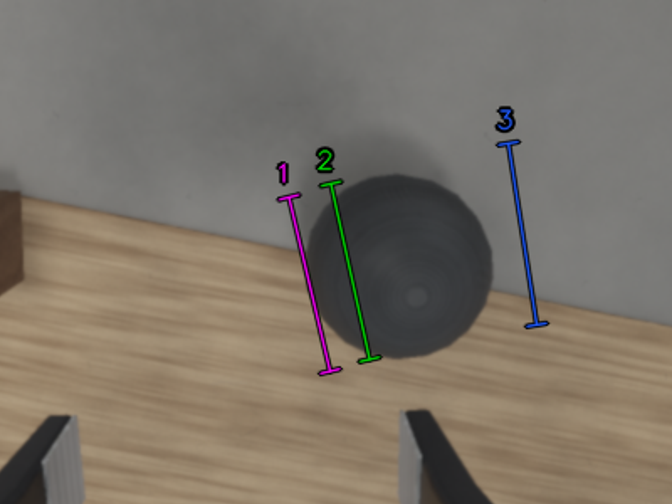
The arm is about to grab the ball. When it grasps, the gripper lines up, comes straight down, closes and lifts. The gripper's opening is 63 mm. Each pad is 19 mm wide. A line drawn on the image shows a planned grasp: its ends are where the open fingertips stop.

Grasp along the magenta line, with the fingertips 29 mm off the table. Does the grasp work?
No.
